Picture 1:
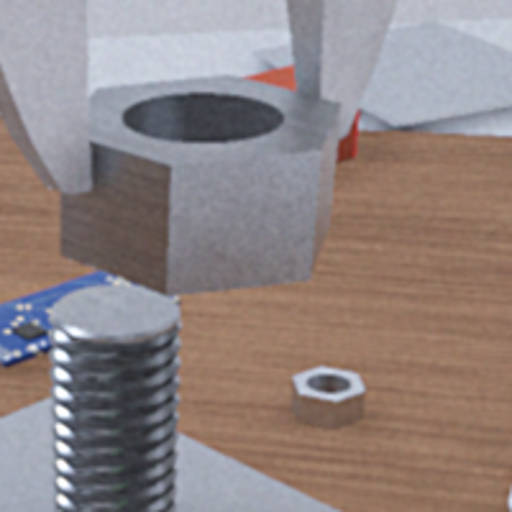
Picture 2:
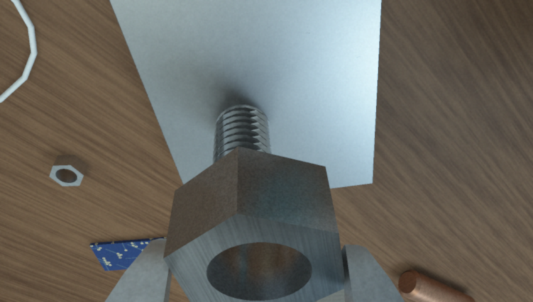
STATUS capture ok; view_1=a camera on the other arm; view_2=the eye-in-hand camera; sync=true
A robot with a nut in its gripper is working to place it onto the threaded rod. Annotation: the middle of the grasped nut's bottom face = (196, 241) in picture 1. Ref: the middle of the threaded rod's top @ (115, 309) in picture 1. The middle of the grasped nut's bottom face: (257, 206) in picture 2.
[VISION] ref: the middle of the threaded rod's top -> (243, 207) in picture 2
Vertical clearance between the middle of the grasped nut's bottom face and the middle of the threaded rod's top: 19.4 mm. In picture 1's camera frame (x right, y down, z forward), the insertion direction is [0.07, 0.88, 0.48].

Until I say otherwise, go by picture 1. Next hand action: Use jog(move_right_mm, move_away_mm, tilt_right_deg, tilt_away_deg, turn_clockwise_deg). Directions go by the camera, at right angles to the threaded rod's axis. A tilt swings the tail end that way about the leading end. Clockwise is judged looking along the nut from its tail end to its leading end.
jog(-11.1, 21.3, -1, 0, 0)
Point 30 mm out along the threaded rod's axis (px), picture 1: (115, 115)
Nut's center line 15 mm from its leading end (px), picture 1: (201, 132)
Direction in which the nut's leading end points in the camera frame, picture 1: [0.05, 0.87, 0.49]
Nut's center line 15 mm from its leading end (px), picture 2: (259, 264)
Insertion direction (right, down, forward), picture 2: [-0.04, -0.68, 0.74]
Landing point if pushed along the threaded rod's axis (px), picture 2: (255, 147)
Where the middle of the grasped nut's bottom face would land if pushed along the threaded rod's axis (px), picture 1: (192, 373)
